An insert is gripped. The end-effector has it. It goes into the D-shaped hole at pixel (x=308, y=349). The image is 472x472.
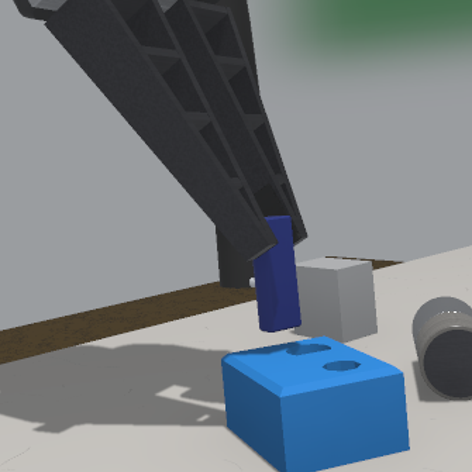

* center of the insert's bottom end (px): (280,328)
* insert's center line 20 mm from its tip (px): (274,268)
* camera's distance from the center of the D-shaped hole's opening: 29.8 cm
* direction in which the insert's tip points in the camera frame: [0.10, 0.99, 0.00]
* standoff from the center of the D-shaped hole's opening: 6.4 mm
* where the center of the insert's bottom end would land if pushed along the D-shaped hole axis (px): (282,347)
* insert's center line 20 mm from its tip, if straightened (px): (275,268)
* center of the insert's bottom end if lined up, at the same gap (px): (306,330)
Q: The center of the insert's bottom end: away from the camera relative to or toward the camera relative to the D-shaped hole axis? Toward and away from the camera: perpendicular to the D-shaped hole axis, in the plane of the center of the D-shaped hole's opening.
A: away
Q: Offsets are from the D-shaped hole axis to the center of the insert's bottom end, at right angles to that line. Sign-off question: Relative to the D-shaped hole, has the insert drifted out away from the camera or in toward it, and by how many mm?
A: Out away from the camera, 5.3 mm
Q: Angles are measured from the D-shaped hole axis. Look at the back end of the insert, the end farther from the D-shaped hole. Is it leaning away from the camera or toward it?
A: Away
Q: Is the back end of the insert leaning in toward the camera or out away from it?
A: away
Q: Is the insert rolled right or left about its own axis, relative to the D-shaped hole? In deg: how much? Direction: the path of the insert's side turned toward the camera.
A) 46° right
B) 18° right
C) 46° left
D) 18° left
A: B
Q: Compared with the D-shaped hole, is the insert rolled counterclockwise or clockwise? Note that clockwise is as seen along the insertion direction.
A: counterclockwise
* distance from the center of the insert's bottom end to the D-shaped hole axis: 10.0 mm
